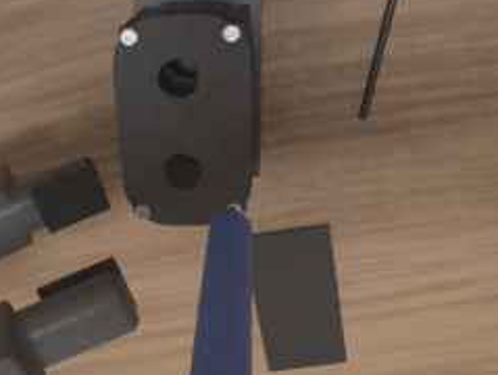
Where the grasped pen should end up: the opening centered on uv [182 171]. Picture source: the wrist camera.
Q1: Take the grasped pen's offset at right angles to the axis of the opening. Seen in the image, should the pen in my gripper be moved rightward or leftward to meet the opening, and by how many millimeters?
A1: Leftward, 15.6 mm
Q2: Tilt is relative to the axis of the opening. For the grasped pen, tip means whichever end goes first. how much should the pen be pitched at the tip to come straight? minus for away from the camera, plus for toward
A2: +3°
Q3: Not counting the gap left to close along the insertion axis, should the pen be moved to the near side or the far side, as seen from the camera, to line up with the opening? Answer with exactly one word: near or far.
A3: far
